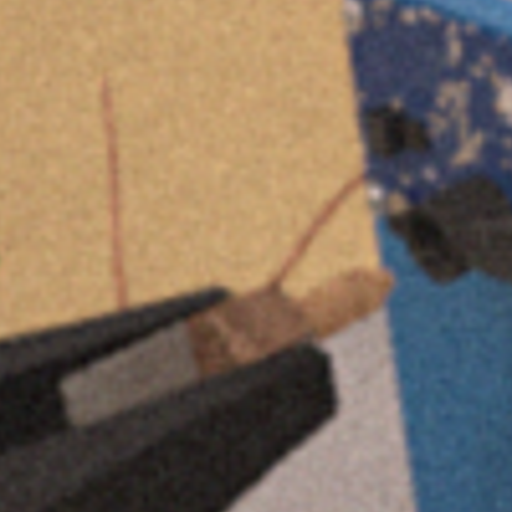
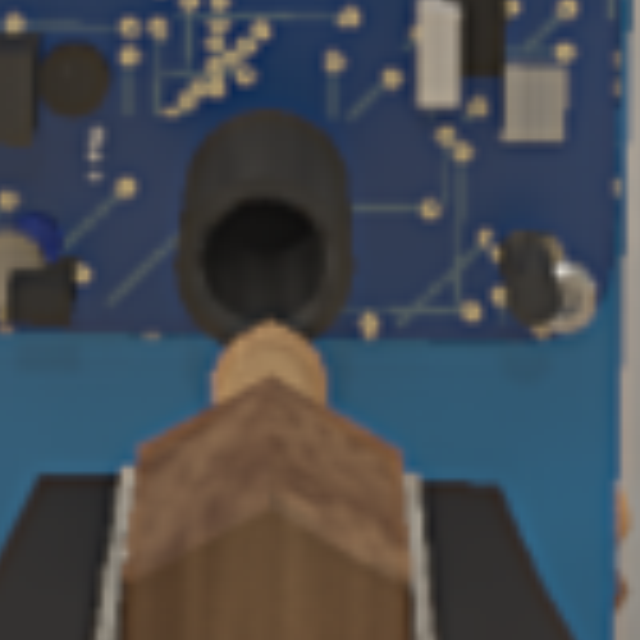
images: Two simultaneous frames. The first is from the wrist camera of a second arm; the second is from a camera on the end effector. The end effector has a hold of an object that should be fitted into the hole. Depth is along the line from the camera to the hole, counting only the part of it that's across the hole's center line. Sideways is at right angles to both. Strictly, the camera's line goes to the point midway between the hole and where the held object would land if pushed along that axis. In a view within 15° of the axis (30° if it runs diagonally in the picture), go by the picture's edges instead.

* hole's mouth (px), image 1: (429, 245)
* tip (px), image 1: (386, 277)
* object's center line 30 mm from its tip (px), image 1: (259, 348)
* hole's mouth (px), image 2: (264, 266)
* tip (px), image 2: (270, 346)
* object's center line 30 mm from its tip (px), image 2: (266, 577)
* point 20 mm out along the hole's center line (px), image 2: (259, 383)
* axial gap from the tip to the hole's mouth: 11.5 mm
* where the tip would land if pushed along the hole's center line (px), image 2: (272, 282)
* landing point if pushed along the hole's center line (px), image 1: (432, 253)

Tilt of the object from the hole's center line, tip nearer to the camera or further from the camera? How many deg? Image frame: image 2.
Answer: nearer, 1°

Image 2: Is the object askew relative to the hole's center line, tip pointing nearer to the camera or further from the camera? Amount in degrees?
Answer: nearer, 1°

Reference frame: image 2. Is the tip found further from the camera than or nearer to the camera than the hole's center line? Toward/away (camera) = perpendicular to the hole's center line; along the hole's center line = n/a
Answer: further

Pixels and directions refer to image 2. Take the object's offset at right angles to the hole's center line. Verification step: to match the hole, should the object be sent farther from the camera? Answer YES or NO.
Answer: NO

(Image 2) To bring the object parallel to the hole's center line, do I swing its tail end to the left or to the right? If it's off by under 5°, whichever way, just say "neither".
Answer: neither
